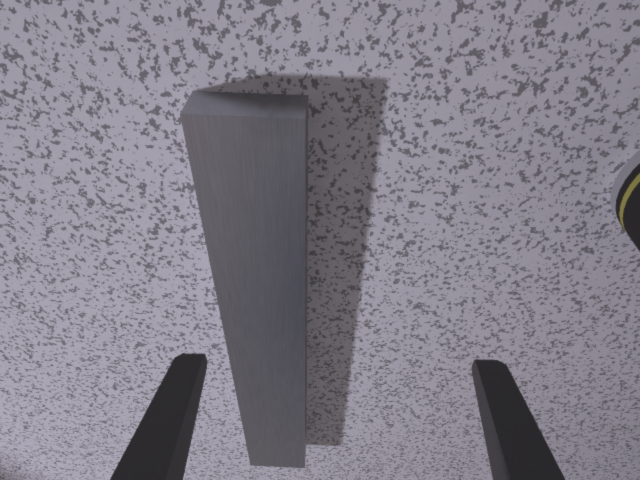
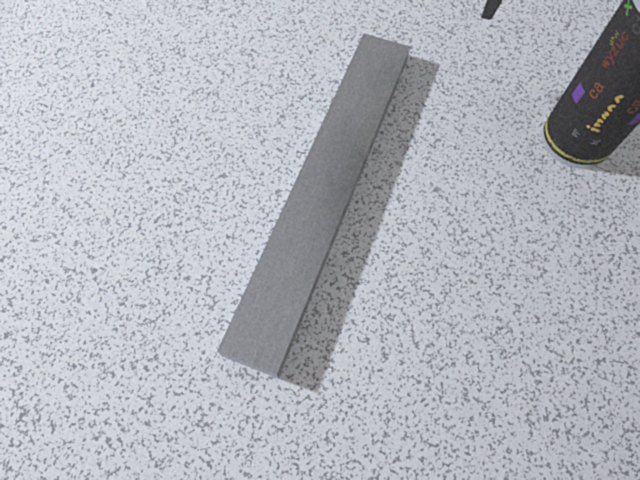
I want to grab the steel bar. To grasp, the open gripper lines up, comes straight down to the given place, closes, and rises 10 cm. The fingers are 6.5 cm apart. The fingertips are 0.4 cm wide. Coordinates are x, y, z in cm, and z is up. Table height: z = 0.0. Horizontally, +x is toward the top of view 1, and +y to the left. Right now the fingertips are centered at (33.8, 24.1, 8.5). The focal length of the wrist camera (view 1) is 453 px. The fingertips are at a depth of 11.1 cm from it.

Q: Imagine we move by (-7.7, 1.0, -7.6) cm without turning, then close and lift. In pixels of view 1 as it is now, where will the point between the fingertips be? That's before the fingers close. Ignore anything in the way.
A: (314, 312)

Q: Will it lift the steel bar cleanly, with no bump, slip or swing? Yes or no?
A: No
